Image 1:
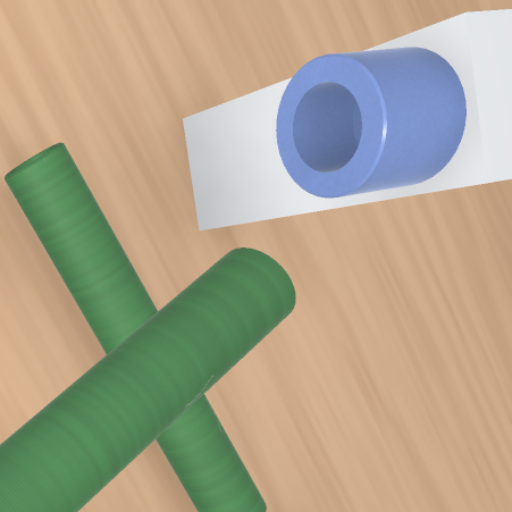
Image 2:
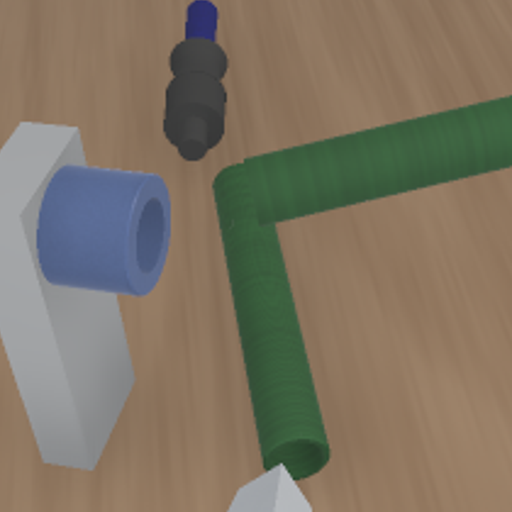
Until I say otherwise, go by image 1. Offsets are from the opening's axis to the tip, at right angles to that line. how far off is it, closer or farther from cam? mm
farther, 7.3 mm

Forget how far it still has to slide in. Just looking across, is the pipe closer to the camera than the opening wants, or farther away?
farther away

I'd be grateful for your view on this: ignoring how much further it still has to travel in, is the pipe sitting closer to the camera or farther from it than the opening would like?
farther

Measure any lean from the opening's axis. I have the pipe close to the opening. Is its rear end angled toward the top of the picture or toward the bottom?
Bottom

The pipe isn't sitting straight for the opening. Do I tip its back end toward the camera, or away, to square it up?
Away

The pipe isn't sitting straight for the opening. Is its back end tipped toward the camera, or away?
Toward

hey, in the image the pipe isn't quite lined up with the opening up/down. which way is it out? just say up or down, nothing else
down

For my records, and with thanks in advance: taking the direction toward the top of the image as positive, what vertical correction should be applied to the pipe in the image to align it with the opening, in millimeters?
+26.6 mm
